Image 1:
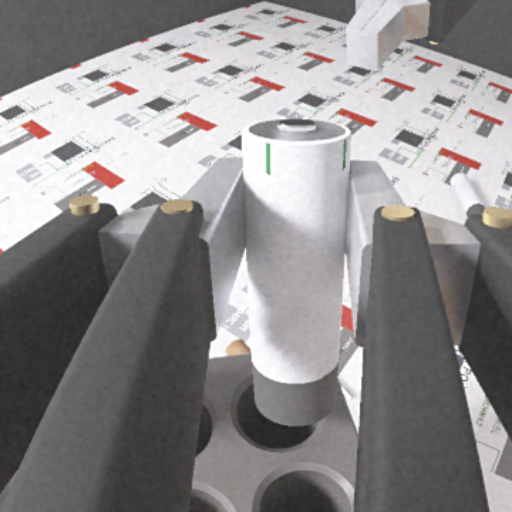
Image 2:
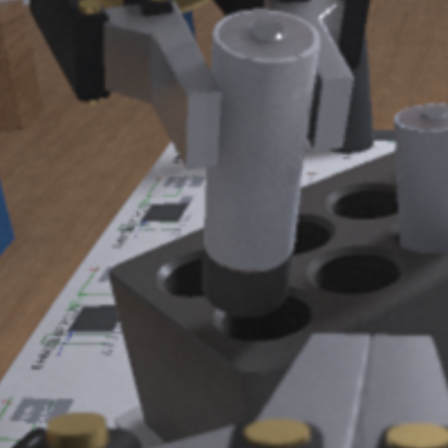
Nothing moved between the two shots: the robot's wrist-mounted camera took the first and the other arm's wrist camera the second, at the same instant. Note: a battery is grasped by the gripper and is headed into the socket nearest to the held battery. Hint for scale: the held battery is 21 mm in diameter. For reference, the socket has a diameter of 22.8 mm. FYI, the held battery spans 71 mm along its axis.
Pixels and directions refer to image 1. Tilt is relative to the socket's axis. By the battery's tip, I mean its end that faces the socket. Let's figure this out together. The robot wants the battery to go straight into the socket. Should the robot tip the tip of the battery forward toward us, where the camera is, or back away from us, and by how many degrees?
Back away from us, 17 degrees.
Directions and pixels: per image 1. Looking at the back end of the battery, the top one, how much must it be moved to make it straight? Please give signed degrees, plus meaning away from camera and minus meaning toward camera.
-17°
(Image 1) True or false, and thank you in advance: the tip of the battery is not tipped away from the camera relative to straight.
True
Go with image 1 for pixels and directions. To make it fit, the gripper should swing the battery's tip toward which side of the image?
Left
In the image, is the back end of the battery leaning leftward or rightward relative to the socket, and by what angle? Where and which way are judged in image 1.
Leftward, 6°
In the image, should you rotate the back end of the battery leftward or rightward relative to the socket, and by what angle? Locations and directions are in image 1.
Rightward, 6°
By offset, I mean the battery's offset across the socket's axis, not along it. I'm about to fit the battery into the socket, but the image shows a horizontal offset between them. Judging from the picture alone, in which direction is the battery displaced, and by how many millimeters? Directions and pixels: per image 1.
Right, 4.1 mm.
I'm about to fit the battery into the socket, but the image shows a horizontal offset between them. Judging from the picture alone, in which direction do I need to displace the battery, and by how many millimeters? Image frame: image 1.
Left, 4.1 mm.
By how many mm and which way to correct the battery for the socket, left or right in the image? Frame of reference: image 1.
4.1 mm left
